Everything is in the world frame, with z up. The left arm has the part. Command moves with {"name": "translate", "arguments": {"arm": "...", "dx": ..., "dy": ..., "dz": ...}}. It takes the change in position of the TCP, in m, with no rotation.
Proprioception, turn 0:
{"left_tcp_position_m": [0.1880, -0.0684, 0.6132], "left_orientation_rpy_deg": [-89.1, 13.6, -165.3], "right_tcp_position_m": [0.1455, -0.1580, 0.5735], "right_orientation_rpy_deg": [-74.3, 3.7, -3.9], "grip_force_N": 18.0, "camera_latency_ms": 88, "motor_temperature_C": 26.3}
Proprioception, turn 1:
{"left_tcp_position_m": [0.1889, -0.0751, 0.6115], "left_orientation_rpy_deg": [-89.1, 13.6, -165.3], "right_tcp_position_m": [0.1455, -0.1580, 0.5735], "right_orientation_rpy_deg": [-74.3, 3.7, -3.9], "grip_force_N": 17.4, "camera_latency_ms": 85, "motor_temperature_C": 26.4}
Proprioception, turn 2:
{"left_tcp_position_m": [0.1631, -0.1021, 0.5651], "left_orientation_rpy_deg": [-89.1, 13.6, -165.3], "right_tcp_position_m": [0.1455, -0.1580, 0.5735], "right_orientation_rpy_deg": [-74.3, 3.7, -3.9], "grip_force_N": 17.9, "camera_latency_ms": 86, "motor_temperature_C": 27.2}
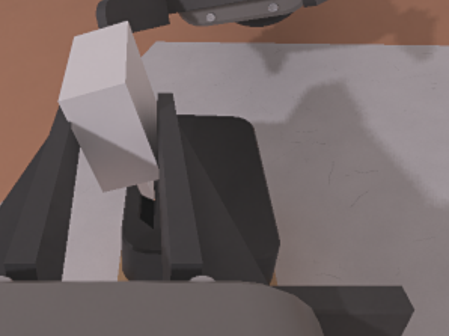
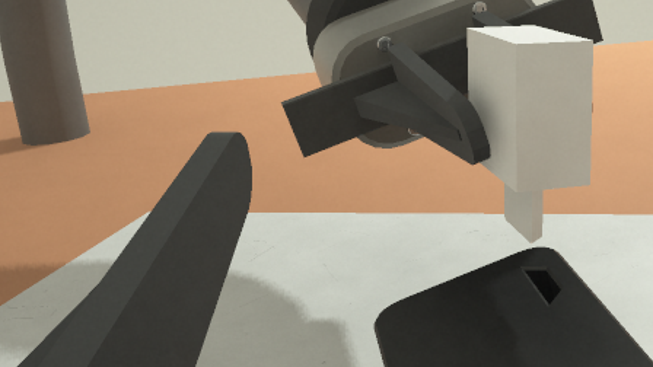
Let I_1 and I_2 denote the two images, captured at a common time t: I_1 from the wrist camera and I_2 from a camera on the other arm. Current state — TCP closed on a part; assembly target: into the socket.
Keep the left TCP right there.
{"name": "translate", "arguments": {"arm": "left", "dx": 0.0000, "dy": 0.0000, "dz": 0.0000}}
